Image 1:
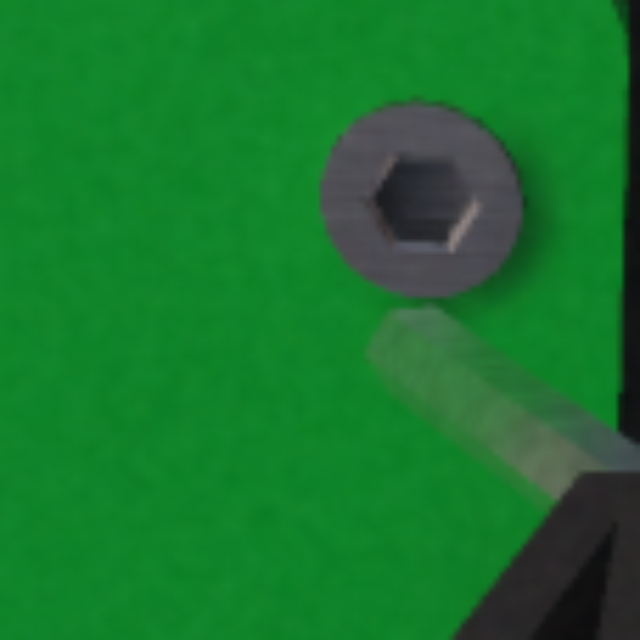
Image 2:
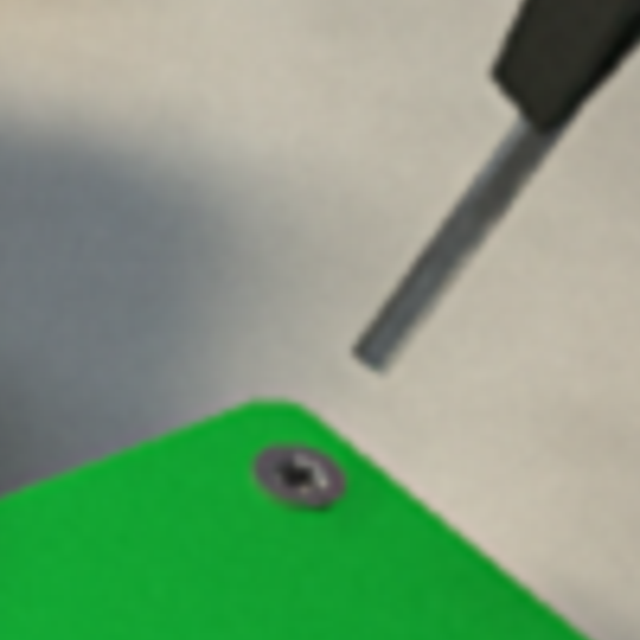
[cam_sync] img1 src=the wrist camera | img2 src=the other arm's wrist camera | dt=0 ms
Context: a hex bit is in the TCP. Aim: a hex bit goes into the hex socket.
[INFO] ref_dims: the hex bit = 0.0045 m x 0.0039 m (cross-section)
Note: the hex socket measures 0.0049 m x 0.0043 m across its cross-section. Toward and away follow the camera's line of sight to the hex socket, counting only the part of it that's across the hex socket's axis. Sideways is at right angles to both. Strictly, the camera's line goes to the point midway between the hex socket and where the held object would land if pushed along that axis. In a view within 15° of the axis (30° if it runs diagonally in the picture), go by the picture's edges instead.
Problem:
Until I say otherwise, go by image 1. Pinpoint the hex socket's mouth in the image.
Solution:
(421, 203)
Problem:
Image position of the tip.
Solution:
(409, 347)
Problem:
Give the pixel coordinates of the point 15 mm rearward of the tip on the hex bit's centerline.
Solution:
(550, 450)
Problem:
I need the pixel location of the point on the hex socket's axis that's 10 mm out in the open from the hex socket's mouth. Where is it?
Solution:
(404, 252)
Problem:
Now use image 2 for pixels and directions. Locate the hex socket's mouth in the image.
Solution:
(299, 473)
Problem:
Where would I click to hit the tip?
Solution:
(368, 364)
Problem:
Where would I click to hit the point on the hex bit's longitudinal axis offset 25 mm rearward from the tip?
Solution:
(521, 153)
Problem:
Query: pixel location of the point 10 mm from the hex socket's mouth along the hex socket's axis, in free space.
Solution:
(325, 402)
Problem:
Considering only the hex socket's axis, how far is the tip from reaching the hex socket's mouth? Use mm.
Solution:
17 mm
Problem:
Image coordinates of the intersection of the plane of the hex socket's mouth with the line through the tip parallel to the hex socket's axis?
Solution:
(322, 486)
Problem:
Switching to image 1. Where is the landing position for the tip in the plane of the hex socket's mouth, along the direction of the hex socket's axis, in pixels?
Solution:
(436, 255)
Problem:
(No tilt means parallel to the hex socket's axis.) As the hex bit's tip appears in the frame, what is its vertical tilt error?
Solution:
Tip tilted up
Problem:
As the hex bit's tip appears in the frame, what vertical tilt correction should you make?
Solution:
Tip tilted down
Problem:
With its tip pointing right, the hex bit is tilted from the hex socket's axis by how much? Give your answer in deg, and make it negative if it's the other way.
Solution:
-27
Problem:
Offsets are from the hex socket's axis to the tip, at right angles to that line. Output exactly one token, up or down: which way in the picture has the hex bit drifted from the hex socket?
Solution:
down
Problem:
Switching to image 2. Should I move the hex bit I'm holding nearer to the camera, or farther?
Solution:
I should move it farther.
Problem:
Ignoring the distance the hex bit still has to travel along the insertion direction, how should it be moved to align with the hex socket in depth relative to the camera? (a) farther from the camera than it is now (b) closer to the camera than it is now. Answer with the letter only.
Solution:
a
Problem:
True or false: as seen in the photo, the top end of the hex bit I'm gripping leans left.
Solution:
False
